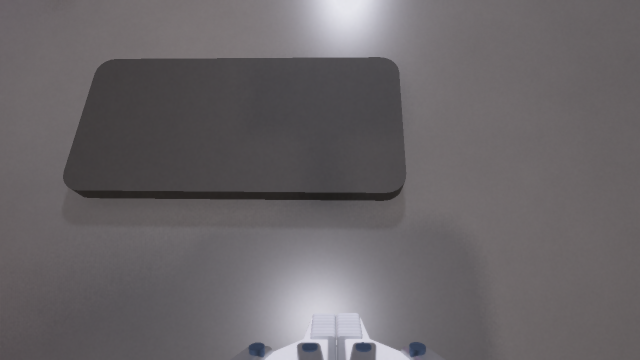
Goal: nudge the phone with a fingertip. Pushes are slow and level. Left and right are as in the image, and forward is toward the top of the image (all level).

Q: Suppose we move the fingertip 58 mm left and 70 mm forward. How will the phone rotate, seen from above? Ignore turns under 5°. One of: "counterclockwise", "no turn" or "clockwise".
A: clockwise
